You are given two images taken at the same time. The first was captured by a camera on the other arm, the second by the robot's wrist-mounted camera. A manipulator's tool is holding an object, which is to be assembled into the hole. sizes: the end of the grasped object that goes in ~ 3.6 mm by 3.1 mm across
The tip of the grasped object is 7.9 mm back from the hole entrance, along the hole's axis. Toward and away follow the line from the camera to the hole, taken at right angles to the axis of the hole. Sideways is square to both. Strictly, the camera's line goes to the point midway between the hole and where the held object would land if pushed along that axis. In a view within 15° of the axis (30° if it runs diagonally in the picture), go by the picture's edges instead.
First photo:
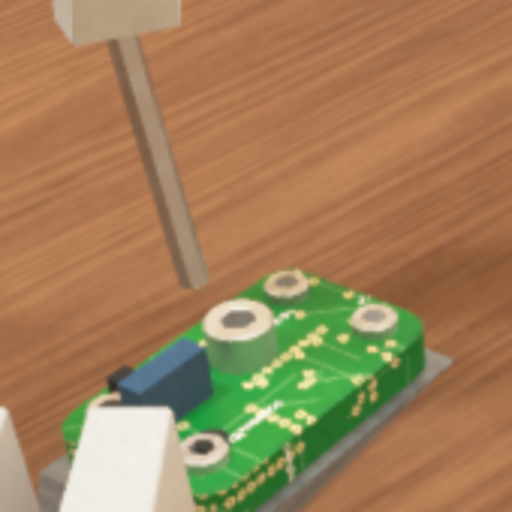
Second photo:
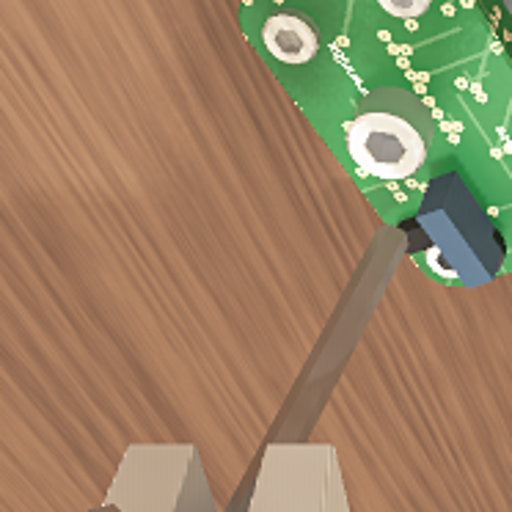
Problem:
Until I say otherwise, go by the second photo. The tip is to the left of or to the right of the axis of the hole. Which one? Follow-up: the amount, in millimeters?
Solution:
4.1 mm right
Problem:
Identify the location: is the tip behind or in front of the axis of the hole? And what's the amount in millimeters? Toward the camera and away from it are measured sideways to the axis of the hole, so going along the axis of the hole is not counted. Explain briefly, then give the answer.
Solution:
The second photo: tip at (394, 235), hole at (384, 149)
The first photo: tip at (195, 283), hole at (237, 317)
Let g be the gap along the axis, d the offset away from the second photo's camera, and s the offset to the right in the second photo
s ≈ 4.1 mm
In the second photo it looks 7.8 mm out along the axis: 0.63 g + 0.77 d - 0.02 s = 7.8
In the first photo it looks -4.1 mm across the axis (right is positive): -0.99 d - 0.12 s = -4.1
Solving: g = 8.1 mm, d = 3.6 mm
=> 3.6 mm behind
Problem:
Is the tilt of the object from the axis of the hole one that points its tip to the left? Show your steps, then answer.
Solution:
Tip at (394, 235)
20 mm back along its center line: (320, 373)
If it were straight, that would be at (344, 366)
The difference has a component of 20.0 px to the left
At about 10.7 px/mm, that's 20.0 / 10.7 = 1.9 mm
Its rear end leans asin(1.9 / 20) = 5° that way, so its tip points to the right
=> No
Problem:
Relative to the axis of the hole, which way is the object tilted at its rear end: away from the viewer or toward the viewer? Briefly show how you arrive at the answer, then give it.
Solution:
Tip at (394, 235)
20 mm back along its center line: (320, 373)
If it were straight, that would be at (344, 366)
The difference has a component of 16.6 px away from the viewer
At about 6.99 px/mm, that's 16.6 / 6.99 = 2.4 mm
Its rear end leans asin(2.4 / 20) = 7° that way, so its tip points toward the viewer
=> Away
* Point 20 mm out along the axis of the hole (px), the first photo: (214, 170)
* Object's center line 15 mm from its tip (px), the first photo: (160, 164)
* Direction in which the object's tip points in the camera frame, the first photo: [0.13, 0.82, 0.56]
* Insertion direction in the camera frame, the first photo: [0.00, 0.78, 0.63]
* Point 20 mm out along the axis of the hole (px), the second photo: (335, 271)
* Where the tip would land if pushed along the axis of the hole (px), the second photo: (411, 189)
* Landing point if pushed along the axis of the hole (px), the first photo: (205, 339)
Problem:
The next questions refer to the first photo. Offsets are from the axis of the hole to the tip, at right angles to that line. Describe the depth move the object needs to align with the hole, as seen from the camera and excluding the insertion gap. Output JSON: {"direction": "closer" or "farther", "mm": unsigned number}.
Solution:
{"direction": "farther", "mm": 3.5}
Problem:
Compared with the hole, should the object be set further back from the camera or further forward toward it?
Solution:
Further back
